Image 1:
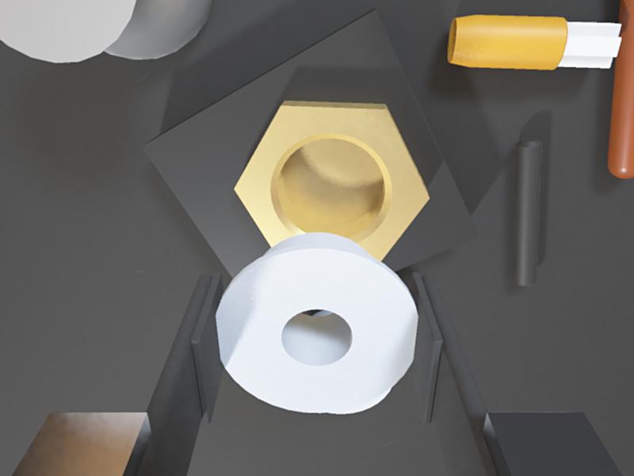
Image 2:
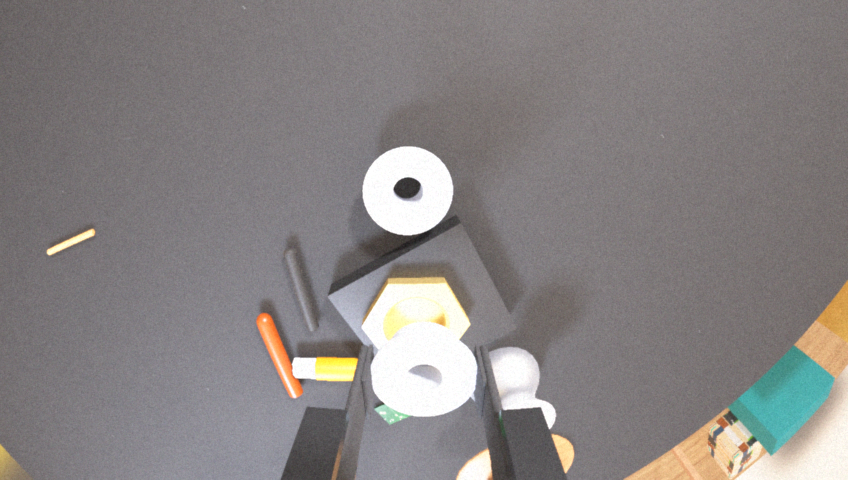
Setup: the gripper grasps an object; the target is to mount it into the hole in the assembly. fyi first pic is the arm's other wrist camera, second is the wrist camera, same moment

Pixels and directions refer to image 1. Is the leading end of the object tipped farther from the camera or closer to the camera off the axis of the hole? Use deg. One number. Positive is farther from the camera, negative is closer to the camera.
-1
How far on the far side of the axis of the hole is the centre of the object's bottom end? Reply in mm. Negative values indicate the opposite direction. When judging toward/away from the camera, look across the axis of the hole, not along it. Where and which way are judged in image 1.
10.9
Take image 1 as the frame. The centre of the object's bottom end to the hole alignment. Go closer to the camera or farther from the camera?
closer
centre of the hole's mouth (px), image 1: [330, 193]
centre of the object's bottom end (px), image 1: [316, 291]
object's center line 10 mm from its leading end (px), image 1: [316, 315]
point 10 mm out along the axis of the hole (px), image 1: [328, 205]
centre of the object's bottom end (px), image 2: [424, 353]
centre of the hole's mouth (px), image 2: [416, 326]
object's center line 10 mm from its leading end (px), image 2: [424, 366]
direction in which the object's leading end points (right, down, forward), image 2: [0.00, -0.31, 0.95]
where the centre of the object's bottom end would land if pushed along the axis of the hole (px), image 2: [417, 309]
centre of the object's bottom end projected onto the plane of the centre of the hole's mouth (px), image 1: [327, 225]
